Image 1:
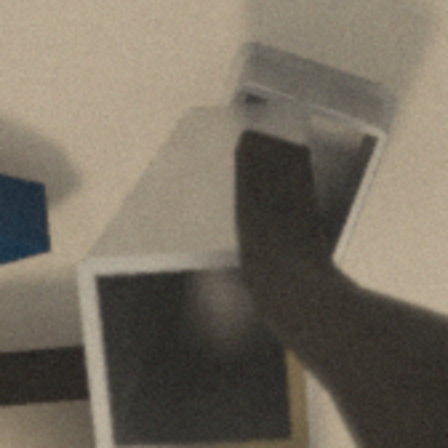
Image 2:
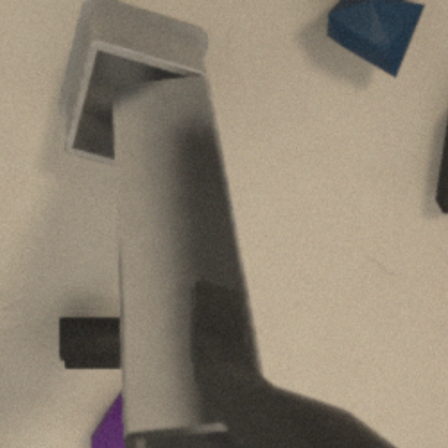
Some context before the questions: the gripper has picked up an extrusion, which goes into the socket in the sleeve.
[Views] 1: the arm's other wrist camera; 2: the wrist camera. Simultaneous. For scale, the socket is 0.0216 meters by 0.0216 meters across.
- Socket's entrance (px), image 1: x=290, y=178
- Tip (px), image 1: x=250, y=167
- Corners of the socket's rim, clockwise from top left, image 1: x=247, y=92, x=379, y=137, x=331, y=261, x=204, y=219
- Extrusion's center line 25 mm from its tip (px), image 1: x=240, y=199
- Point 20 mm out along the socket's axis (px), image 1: x=287, y=217
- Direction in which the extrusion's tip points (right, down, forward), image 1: [0.08, -0.31, 0.95]
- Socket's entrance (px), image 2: x=134, y=114
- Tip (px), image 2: x=165, y=125
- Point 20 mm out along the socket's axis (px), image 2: x=137, y=157
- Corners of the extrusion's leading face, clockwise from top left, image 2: x=111, y=85, x=209, y=74, x=214, y=162, x=123, y=172
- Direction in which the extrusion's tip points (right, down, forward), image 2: [-0.06, -0.73, 0.68]
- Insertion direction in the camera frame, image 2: [-0.06, -0.66, 0.75]
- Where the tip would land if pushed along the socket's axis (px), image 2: x=164, y=123
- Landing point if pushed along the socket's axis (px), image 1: x=250, y=165
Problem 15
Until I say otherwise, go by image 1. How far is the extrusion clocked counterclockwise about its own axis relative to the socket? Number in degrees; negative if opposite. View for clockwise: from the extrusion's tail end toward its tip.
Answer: 23
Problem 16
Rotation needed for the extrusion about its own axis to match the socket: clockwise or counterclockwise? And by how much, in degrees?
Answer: 23° clockwise
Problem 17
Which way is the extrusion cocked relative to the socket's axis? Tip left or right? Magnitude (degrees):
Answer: 1° right
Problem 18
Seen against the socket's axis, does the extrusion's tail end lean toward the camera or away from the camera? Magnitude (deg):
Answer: 5° toward
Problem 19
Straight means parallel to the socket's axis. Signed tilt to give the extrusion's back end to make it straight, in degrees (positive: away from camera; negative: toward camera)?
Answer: +5°
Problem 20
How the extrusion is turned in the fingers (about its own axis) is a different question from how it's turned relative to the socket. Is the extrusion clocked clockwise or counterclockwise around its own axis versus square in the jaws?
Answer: Counterclockwise
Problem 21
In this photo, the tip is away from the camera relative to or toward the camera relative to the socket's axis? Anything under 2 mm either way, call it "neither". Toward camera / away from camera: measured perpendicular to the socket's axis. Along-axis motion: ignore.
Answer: neither
